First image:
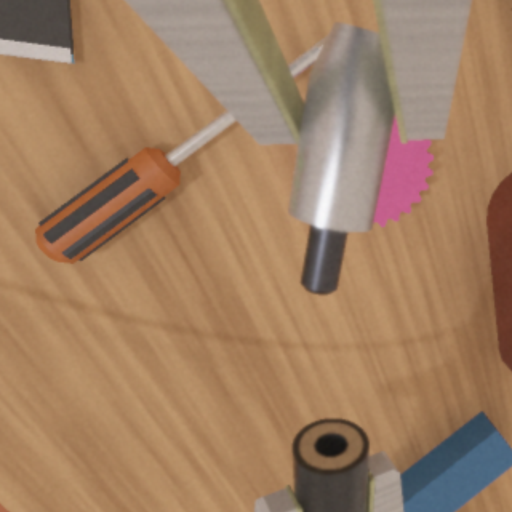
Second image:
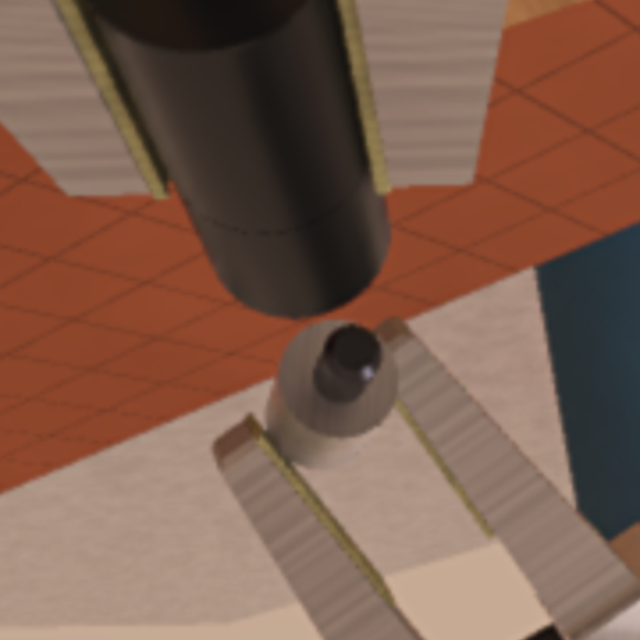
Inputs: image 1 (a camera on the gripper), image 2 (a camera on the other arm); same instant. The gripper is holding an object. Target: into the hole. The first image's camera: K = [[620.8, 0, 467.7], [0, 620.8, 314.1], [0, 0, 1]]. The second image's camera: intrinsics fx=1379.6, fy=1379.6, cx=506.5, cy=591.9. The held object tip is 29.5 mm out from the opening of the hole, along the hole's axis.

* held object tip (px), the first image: (318, 290)
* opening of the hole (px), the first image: (331, 445)
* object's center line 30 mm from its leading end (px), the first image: (355, 83)
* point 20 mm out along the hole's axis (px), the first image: (331, 355)
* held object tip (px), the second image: (354, 350)
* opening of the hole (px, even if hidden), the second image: (298, 233)
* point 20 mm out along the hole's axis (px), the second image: (336, 350)
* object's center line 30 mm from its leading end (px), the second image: (318, 418)
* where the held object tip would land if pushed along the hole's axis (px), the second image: (305, 180)
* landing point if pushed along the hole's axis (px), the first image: (319, 430)
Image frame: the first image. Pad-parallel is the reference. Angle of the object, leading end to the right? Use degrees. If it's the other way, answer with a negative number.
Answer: -16
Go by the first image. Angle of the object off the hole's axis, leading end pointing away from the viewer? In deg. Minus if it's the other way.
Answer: -14
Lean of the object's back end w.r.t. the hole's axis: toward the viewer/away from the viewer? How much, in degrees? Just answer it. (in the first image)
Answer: away, 14°
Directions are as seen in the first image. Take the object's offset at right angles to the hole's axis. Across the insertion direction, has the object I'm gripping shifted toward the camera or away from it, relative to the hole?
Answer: It has shifted away from the camera.
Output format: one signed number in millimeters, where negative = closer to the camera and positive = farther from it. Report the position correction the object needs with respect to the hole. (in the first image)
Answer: -4
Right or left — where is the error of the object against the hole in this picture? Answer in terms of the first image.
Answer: Left
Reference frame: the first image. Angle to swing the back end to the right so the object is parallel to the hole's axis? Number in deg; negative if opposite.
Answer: -10
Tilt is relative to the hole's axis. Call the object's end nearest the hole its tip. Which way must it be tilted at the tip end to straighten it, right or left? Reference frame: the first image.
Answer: right
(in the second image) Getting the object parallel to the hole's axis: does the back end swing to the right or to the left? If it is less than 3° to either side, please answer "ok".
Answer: right
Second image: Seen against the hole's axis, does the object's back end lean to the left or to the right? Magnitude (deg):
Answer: left, 11°
